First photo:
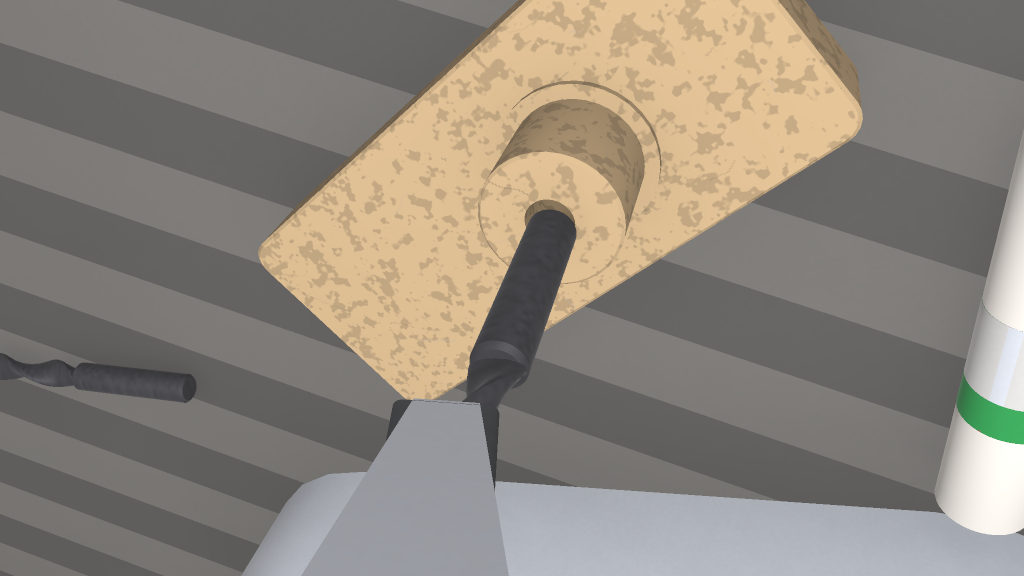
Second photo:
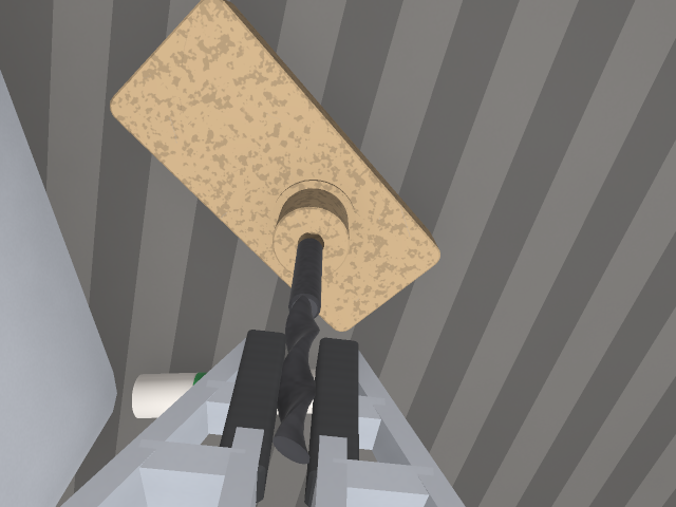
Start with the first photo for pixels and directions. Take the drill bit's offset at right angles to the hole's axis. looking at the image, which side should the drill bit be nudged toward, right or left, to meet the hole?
left

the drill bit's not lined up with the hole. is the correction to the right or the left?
to the left
